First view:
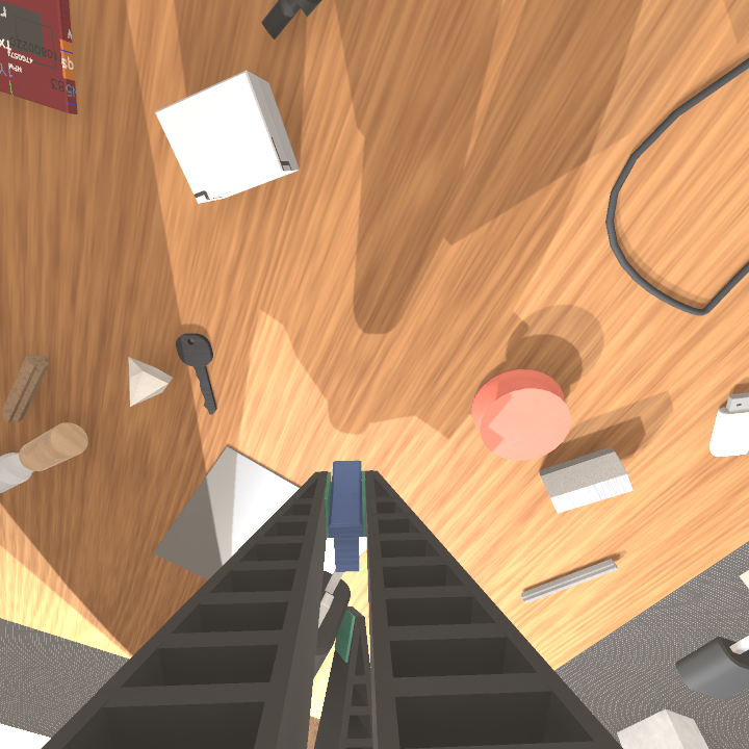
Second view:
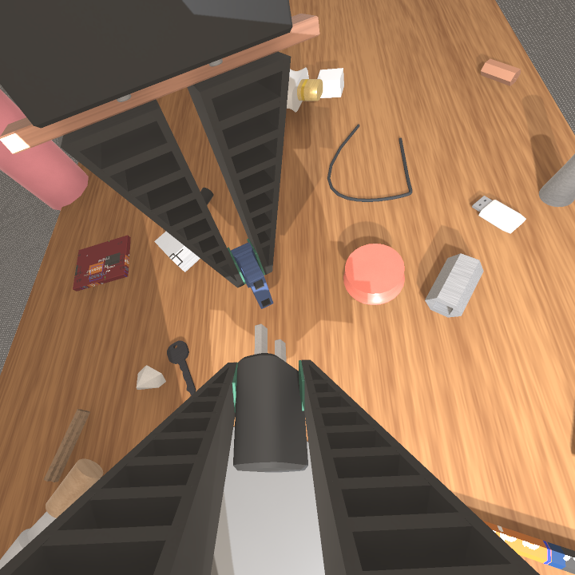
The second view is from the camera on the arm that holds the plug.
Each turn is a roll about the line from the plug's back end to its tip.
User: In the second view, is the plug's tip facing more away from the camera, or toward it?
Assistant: away
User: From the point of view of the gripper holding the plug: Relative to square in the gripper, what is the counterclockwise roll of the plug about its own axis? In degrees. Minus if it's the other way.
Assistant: 26
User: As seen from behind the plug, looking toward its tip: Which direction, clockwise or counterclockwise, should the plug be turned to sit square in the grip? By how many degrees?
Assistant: clockwise, 26 degrees
